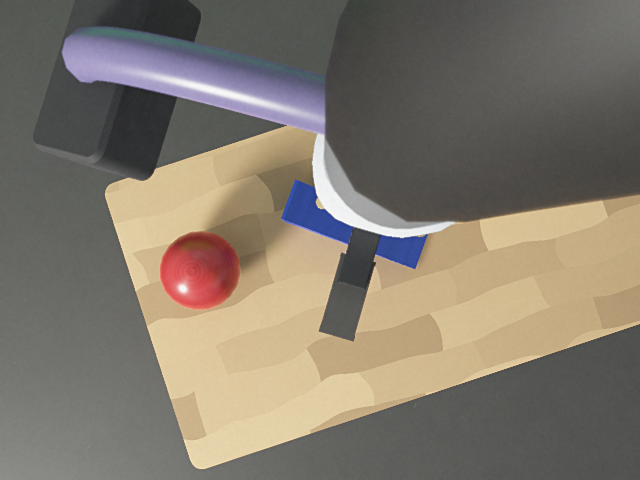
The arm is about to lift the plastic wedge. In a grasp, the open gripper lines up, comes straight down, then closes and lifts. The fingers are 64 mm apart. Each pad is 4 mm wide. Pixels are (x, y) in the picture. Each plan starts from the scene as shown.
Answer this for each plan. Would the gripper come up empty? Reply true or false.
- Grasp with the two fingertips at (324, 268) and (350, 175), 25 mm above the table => false
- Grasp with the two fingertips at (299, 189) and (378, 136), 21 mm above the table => true
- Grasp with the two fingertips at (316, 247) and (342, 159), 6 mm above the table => false
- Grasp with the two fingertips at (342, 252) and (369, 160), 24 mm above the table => false
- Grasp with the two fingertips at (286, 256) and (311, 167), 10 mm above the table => false
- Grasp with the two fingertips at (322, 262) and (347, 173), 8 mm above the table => false
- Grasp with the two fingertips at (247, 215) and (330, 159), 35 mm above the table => true
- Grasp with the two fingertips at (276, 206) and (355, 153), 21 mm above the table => true
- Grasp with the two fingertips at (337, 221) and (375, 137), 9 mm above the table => true
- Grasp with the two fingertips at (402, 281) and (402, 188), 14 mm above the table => true
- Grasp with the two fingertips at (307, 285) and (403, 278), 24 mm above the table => true
